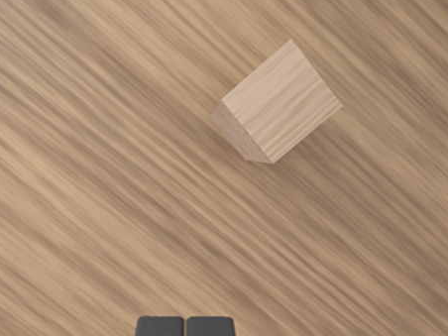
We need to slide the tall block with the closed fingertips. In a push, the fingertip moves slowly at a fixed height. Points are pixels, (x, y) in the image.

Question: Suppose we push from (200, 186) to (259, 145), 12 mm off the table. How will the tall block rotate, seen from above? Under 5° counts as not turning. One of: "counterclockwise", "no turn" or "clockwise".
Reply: counterclockwise
